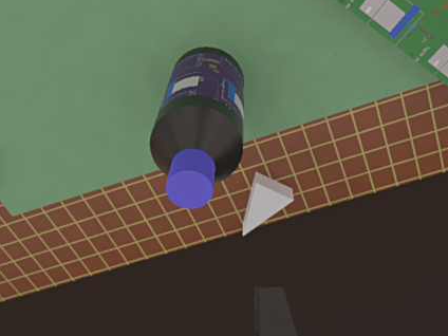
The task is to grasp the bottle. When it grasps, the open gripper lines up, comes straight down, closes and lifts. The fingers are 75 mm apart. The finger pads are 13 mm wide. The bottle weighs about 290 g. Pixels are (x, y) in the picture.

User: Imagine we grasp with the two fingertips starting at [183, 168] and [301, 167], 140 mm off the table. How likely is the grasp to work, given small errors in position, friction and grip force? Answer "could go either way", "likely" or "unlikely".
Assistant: unlikely
